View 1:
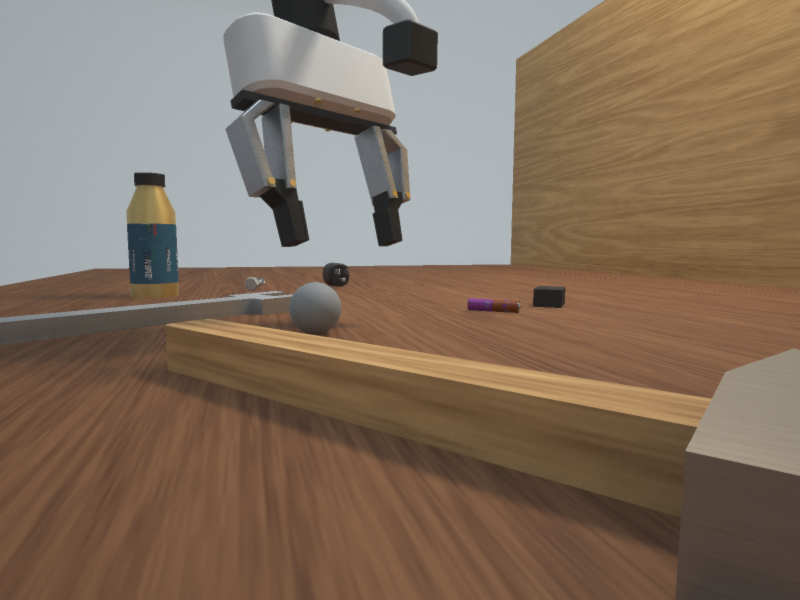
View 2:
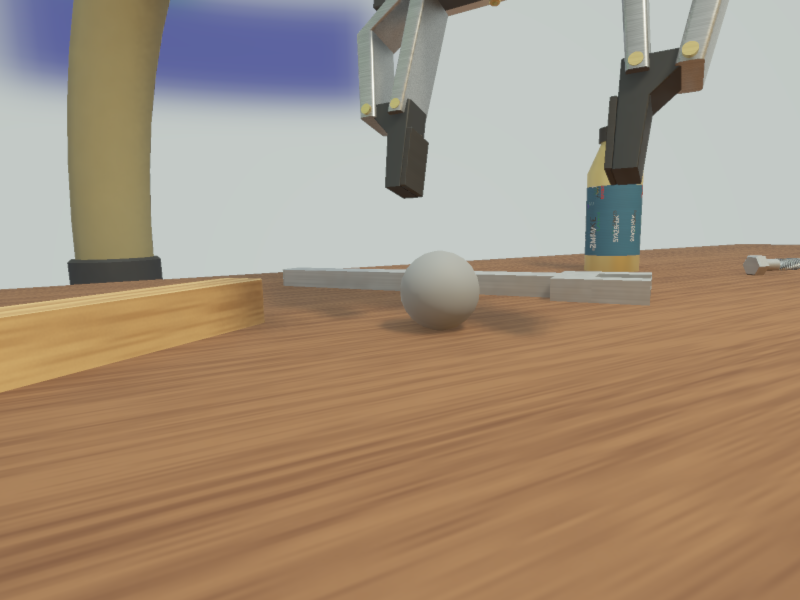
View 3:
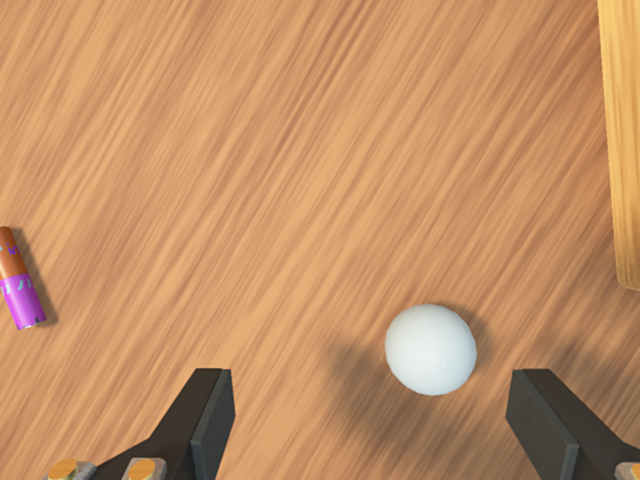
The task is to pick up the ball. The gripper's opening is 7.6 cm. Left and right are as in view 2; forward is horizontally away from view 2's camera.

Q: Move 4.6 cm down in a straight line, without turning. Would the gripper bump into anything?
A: Yes.
